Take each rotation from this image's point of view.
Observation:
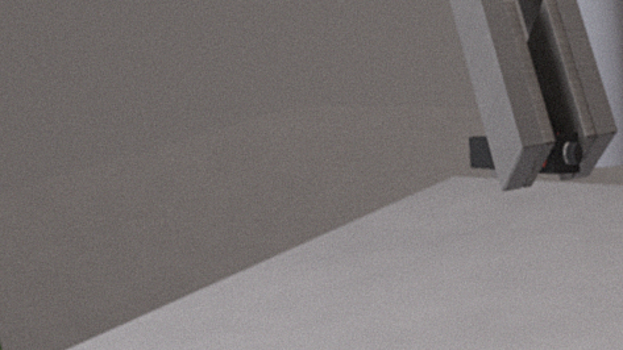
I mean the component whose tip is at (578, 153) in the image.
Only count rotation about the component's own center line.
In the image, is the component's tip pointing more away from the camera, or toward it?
Toward
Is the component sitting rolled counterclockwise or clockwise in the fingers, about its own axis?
Clockwise
